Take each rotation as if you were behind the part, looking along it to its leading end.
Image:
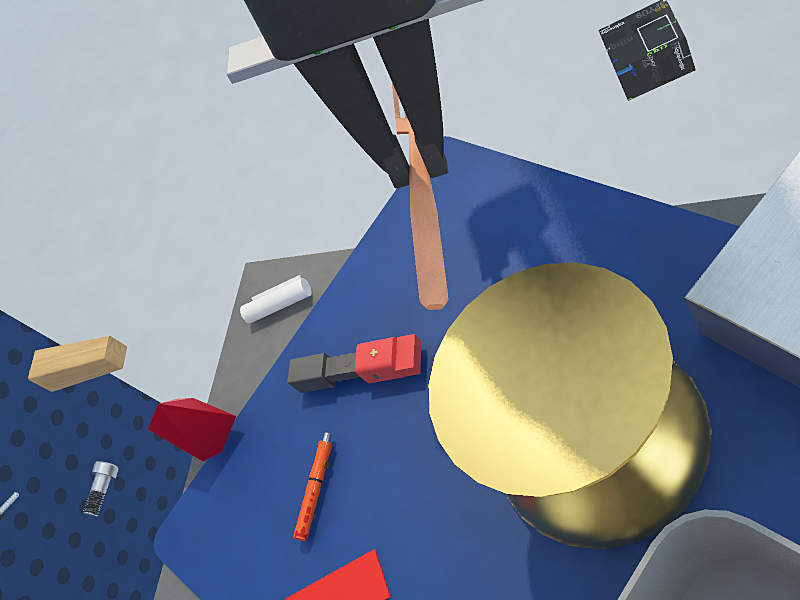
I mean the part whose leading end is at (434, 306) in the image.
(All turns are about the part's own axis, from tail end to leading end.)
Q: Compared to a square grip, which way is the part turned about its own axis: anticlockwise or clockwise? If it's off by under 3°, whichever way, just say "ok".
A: Anticlockwise
